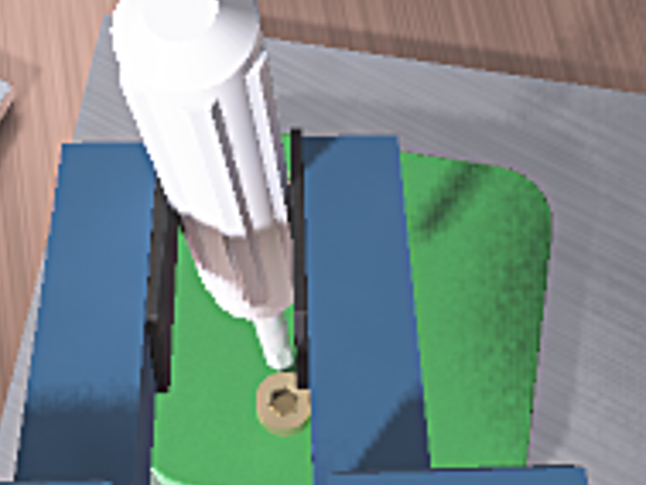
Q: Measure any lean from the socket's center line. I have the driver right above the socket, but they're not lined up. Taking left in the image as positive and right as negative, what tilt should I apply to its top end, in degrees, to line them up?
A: -3°
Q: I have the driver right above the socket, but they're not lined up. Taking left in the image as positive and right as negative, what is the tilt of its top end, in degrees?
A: 3°
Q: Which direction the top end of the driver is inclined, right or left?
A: It is inclined to the left.
